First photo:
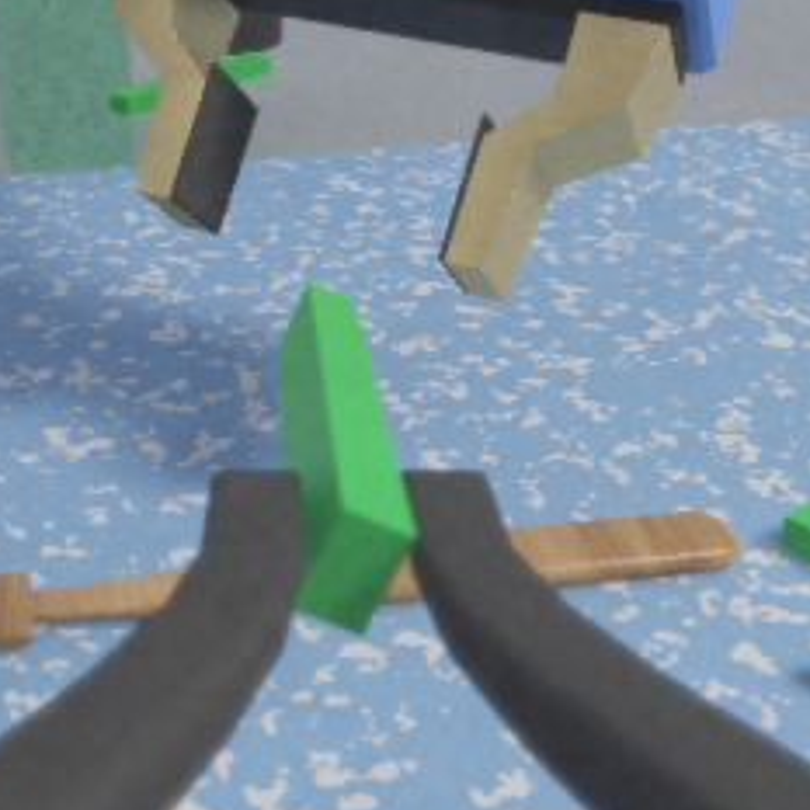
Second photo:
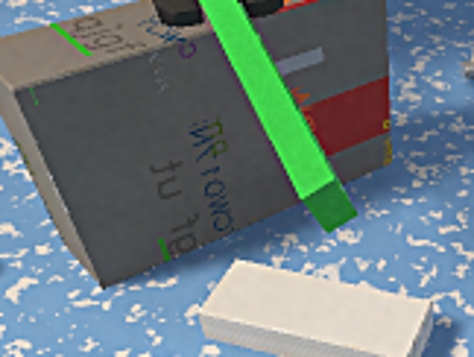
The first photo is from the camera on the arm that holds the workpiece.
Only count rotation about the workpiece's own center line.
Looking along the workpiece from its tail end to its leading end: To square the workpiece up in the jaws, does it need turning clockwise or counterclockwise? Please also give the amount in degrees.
counterclockwise, 25°
